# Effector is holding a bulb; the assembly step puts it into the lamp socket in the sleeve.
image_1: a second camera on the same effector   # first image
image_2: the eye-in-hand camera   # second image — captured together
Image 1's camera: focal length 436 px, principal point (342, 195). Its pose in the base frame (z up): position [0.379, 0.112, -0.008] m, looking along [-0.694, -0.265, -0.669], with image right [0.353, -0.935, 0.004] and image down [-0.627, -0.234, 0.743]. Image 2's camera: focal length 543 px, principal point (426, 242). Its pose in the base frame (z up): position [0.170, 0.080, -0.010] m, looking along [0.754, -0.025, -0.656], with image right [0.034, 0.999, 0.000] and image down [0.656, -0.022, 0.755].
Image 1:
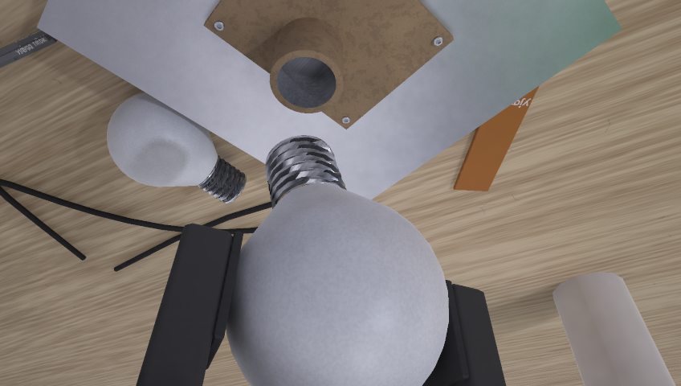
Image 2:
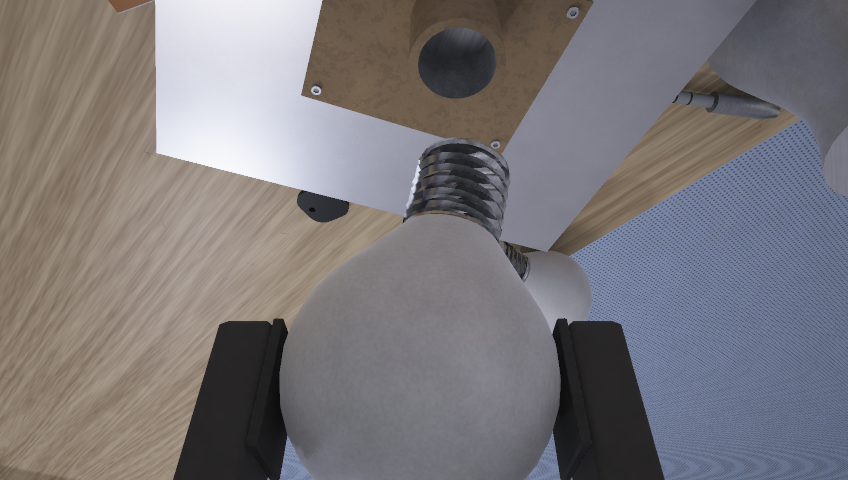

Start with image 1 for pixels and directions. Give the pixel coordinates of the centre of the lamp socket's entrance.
(306, 83)
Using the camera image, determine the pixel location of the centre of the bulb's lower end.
(299, 161)
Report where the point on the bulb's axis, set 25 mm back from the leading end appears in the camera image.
(312, 210)
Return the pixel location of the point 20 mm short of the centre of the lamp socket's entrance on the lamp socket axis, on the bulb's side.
(304, 111)
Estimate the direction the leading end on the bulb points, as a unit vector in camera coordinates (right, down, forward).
[-0.24, -0.69, 0.68]
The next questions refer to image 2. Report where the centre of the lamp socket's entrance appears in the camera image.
(457, 65)
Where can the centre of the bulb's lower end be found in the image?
(464, 168)
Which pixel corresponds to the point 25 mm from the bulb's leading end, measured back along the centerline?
(448, 242)
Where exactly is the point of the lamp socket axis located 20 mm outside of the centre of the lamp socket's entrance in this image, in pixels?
(459, 99)
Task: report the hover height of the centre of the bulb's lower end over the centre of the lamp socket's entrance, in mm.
51.3 mm
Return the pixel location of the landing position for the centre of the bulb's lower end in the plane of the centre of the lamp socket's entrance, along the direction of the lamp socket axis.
(457, 67)
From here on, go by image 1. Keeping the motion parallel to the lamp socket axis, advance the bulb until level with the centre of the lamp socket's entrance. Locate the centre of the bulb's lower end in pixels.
(306, 81)
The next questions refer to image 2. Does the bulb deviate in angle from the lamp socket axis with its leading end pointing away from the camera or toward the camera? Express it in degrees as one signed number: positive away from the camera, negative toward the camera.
-7
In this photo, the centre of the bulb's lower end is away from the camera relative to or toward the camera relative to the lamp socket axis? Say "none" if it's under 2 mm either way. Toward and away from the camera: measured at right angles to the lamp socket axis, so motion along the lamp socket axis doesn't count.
none
